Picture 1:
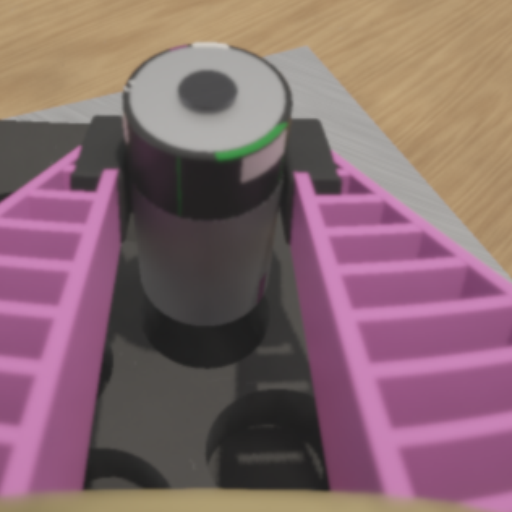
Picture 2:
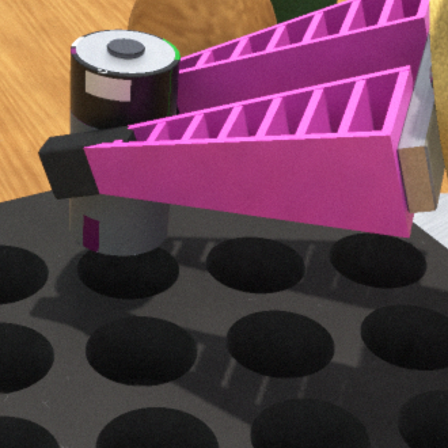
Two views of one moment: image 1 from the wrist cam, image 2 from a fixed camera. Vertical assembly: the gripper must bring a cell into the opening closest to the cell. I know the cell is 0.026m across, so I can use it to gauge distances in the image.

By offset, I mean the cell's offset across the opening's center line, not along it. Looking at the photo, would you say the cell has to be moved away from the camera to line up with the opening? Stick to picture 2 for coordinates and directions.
No

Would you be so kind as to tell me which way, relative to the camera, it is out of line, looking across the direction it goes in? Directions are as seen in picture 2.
Away from the camera

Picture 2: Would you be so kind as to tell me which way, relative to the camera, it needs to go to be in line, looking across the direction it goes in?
Toward the camera

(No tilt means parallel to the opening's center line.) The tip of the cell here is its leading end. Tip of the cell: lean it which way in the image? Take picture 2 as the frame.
Right

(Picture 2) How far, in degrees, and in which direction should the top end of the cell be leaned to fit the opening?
2° to the left

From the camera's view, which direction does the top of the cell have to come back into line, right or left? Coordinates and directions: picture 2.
Left

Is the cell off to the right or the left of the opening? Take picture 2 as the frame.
It's off to the left.

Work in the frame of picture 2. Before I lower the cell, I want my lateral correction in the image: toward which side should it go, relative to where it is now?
The right.

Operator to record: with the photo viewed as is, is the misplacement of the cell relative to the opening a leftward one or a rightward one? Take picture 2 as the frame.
Leftward
